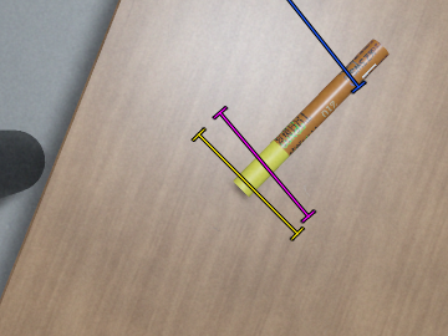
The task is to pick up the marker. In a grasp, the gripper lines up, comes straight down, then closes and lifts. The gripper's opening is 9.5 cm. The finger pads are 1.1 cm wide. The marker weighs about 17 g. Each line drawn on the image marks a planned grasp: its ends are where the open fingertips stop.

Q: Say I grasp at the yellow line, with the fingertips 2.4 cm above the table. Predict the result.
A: The fingers miss it, and close on air.
